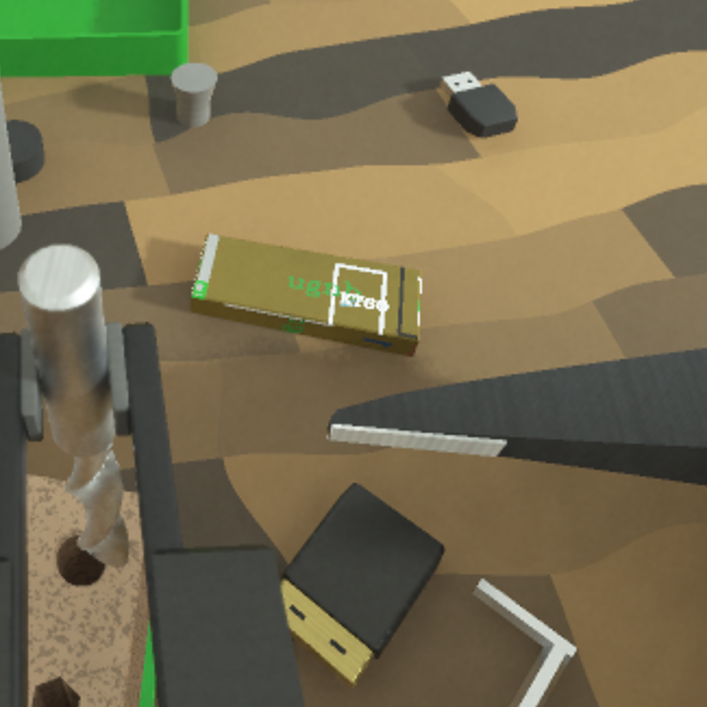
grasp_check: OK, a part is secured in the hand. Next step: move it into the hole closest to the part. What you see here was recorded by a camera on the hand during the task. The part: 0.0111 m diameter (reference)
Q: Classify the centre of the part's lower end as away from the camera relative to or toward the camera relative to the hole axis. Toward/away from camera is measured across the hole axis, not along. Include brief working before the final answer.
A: Lower end at (104, 550), hole at (80, 559)
Gap along the axis ≈ 8.9 mm
Pushed straight in, it lands at (106, 565)
Its miss has a component of 11.0 px toward the camera
Scale that way ≈ 4.61 px/mm
Offset = 11.0 / 4.61 = 2.4 mm
So: Toward

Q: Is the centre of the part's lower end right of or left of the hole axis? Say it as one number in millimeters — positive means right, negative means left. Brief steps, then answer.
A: Lower end at (104, 550), hole at (80, 559)
Gap along the axis ≈ 8.9 mm
Pushed straight in, it lands at (106, 565)
Its miss has a component of 24.2 px right
Scale that way ≈ 4.41 px/mm
Offset = 24.2 / 4.41 = 5.5 mm
So: 5.5

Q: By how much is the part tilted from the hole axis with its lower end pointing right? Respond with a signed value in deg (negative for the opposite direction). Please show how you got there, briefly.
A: Lower end at (104, 550)
50 mm back along its center line: (86, 444)
If it were straight, that would be at (86, 444)
The difference has a component of 0.0 px left
At about 5.64 px/mm, that's 0.0 / 5.64 = 0.0 mm
Its tail end leans asin(0.0 / 50) = 0° that way
So: 0

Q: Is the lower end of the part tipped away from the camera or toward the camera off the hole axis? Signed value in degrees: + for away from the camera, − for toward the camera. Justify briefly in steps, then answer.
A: If it were straight, the part would be seen about 20° from end-on
It's seen about 20° from end-on
Its tail end leans 20 - 20 = 0°
So: 0
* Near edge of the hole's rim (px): (85, 585)
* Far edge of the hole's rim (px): (76, 534)
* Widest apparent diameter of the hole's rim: 52 px
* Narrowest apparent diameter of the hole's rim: 49 px
